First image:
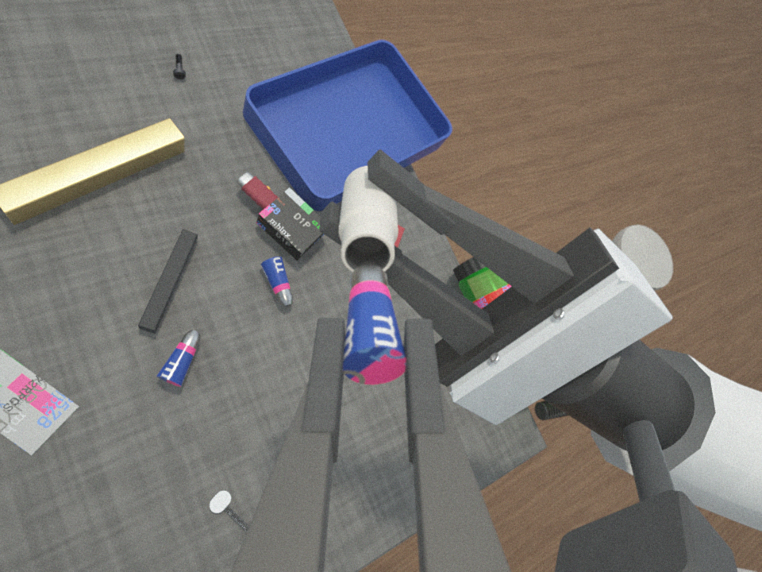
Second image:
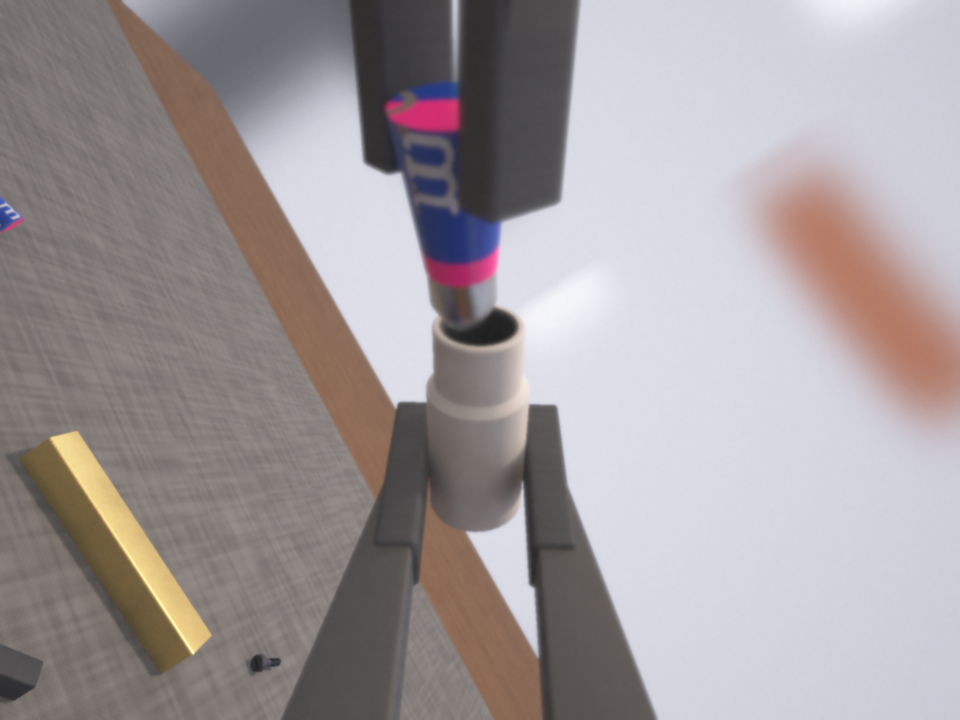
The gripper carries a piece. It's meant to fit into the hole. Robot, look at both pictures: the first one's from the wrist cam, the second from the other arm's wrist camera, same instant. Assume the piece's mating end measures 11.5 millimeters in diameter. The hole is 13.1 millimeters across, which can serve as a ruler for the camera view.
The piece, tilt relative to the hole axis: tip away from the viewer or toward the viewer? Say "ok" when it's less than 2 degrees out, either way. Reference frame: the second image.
away

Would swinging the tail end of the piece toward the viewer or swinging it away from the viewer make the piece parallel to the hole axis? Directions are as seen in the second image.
away

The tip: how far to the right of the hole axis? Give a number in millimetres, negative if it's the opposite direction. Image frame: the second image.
-2

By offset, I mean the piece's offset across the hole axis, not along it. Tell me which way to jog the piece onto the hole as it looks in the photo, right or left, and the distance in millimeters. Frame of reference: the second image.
Right, 2 millimeters

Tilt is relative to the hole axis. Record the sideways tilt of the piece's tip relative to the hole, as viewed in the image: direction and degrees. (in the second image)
Right, 3.3°

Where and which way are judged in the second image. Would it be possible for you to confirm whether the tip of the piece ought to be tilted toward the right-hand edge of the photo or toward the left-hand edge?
It ought to be tilted toward the left-hand edge.

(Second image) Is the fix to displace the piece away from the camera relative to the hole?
Yes

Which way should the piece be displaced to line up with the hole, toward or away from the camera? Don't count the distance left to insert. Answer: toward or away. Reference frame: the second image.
away
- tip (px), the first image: (367, 268)
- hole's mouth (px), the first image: (367, 255)
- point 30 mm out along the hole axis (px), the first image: (365, 320)
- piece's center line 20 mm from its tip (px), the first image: (371, 317)
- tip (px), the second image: (465, 318)
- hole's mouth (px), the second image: (479, 324)
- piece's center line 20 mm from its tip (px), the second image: (457, 216)
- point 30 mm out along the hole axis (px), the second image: (482, 155)
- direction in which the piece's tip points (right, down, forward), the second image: [0.04, 0.73, 0.68]
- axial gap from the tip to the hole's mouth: 3 mm
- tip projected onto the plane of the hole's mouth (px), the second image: (465, 331)
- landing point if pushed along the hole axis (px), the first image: (367, 264)
